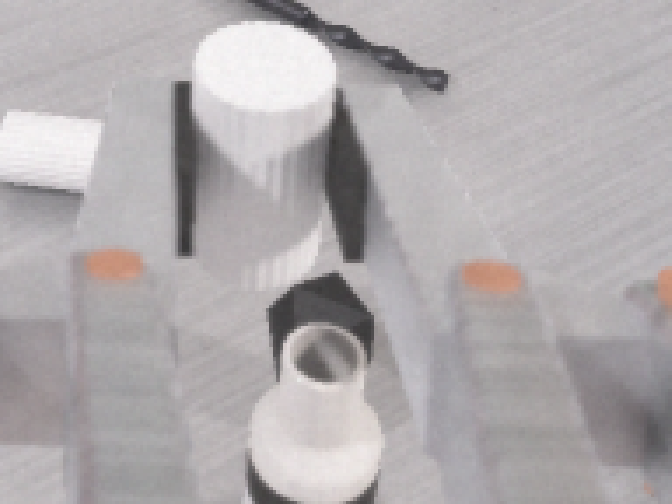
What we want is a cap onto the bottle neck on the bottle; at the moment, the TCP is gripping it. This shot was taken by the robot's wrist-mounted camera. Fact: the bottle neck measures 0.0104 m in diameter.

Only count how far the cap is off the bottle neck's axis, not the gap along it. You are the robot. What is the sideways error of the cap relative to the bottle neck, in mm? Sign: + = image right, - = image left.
-9.7 mm

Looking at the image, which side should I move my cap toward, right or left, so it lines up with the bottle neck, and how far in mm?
Right, 9.7 mm

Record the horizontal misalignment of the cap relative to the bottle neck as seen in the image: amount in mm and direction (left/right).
9.7 mm left

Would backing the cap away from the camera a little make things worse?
No

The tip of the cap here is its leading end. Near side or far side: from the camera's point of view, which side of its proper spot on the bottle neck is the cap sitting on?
Near side
